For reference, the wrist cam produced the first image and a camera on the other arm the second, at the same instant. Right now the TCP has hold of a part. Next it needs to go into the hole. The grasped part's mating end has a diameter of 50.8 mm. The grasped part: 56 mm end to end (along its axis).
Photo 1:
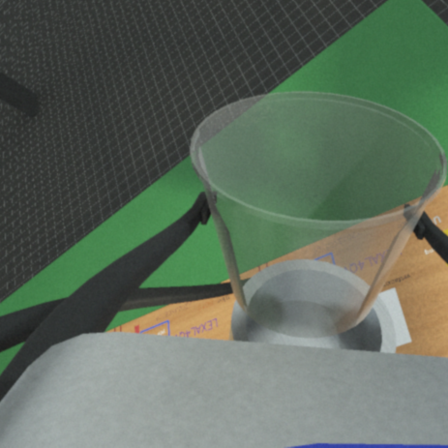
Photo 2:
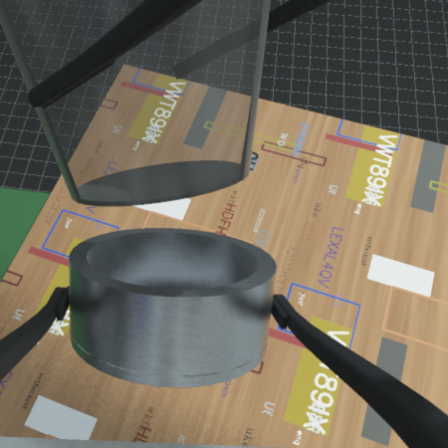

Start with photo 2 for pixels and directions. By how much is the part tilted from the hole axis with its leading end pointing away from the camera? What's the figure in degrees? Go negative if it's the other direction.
0
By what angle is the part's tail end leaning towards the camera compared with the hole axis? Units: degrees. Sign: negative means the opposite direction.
0
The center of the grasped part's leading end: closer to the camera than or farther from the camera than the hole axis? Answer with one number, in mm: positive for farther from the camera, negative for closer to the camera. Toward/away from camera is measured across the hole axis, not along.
-6.5
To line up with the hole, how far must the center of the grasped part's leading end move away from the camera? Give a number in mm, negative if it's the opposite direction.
6.5
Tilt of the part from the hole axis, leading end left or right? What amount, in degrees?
right, 10 degrees
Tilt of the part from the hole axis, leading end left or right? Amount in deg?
right, 10 degrees
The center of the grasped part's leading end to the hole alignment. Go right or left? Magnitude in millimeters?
right, 4.8 mm
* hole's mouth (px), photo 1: (313, 324)
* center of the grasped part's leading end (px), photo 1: (303, 281)
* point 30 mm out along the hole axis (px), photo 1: (328, 276)
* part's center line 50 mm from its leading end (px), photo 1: (315, 161)
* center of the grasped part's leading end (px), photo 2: (159, 182)
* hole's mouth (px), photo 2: (171, 256)
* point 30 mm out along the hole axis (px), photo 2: (176, 160)
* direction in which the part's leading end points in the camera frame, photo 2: [0.15, 0.93, 0.33]
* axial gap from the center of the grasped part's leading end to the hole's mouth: 24.6 mm
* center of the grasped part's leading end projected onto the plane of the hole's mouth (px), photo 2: (155, 263)
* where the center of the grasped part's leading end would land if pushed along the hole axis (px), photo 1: (293, 319)
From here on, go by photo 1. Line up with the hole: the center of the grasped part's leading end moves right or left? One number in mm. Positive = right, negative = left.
8.0
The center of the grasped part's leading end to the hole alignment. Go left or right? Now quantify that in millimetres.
right, 8.0 mm
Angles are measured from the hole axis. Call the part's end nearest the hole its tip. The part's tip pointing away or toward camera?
toward
